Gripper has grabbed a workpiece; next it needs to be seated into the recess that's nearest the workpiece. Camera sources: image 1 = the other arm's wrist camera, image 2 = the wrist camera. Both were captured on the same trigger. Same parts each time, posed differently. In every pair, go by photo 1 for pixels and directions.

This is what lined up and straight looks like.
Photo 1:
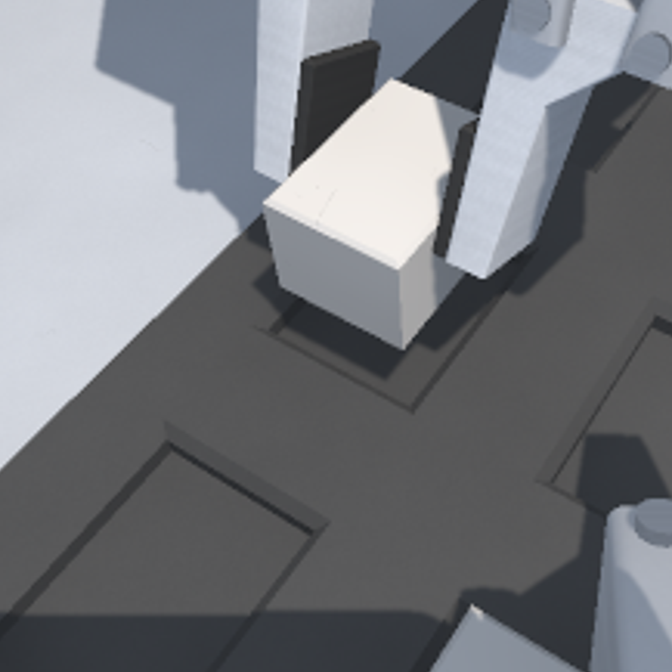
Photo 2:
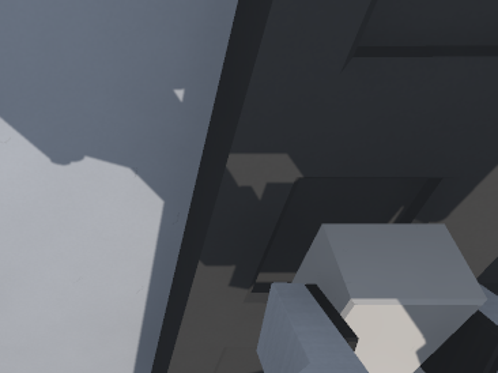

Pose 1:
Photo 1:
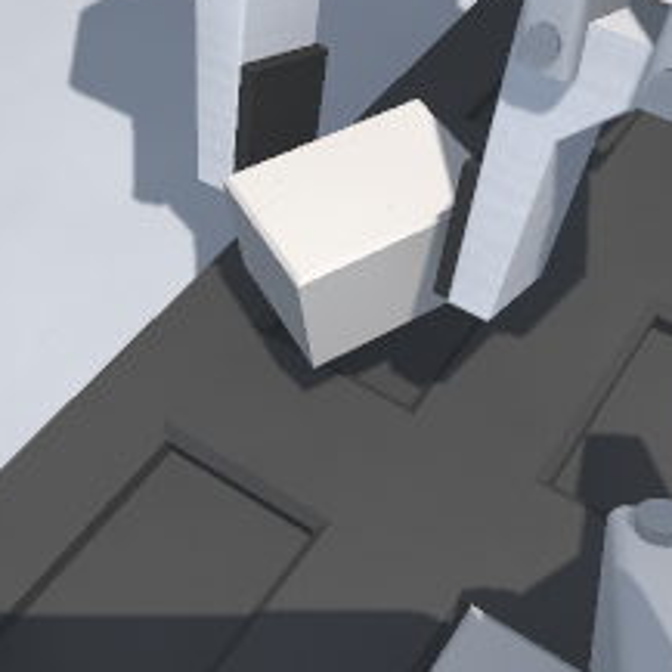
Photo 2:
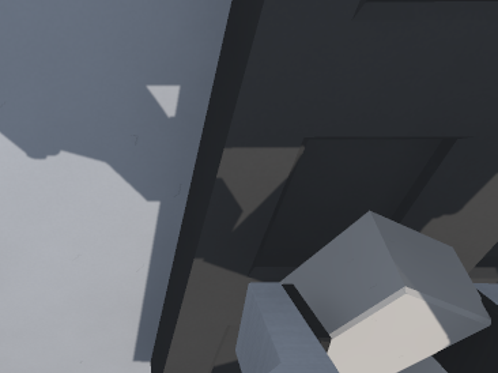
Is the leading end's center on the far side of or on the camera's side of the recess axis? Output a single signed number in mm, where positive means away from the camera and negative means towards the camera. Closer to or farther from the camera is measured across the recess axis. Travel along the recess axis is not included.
-6.1
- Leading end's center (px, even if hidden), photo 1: (371, 274)
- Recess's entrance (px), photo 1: (400, 284)
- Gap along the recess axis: 10.3 mm
